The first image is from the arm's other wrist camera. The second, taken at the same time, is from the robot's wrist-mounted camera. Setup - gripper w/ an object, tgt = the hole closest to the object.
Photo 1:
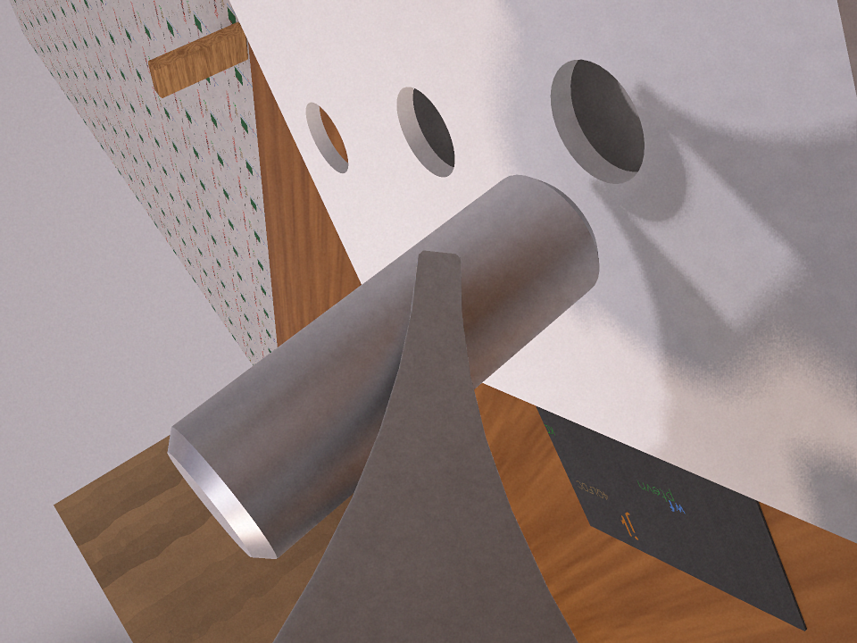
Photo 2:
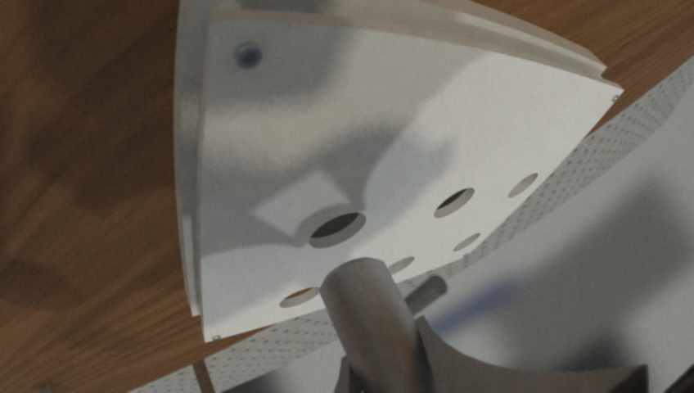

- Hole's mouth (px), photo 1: (595, 123)
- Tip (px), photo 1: (554, 228)
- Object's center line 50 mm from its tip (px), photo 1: (264, 460)
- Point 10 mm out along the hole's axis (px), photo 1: (544, 152)
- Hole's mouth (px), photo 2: (338, 231)
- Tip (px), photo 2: (349, 273)
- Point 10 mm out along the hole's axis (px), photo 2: (351, 258)
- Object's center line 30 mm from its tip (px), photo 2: (398, 374)
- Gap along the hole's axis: 17.3 mm
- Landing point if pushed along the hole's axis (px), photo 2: (324, 221)
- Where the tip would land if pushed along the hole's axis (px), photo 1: (644, 172)
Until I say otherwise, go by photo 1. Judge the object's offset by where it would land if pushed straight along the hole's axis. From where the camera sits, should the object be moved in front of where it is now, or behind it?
behind
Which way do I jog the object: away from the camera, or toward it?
away
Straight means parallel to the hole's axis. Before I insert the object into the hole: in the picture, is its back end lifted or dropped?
Dropped
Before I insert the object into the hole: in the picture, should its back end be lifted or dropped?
Lifted
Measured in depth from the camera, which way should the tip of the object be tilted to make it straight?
Toward the camera
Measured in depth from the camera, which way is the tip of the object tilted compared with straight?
Away from the camera
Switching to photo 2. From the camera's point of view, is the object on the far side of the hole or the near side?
The near side
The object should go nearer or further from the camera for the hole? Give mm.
Further, 10.5 mm.
